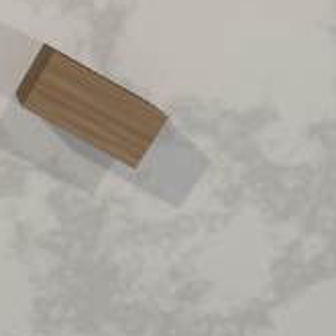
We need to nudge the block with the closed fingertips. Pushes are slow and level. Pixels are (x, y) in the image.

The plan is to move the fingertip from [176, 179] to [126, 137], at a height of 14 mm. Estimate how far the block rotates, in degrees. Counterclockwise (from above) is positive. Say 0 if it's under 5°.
0
